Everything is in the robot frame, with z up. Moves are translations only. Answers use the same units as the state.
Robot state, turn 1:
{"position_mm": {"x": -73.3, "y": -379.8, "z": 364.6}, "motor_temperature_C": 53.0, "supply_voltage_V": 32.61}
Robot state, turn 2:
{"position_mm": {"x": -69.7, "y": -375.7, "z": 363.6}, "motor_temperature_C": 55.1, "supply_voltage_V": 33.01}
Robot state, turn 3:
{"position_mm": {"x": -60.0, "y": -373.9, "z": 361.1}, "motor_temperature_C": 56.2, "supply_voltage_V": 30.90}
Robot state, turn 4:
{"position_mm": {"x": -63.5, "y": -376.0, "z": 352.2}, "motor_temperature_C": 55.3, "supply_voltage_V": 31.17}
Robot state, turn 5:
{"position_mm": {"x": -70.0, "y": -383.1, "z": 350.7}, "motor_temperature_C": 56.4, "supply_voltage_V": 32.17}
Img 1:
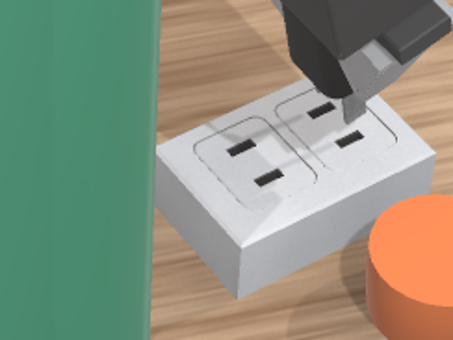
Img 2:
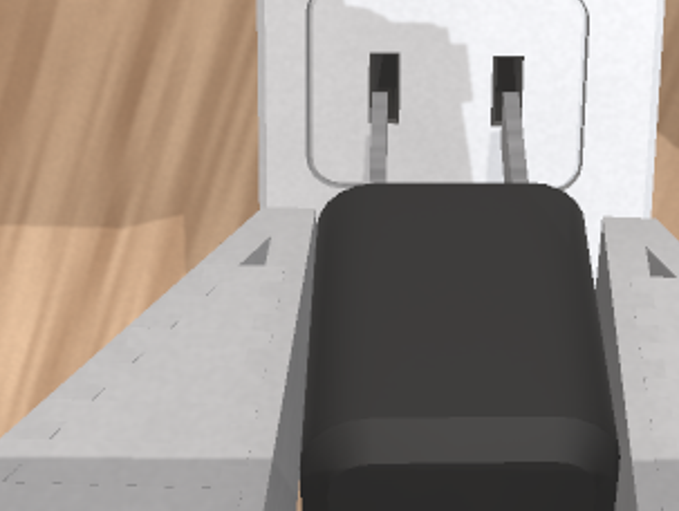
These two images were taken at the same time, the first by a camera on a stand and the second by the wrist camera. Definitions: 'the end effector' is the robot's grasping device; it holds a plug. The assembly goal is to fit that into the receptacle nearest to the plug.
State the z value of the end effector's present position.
350.7
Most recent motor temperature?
56.4 C
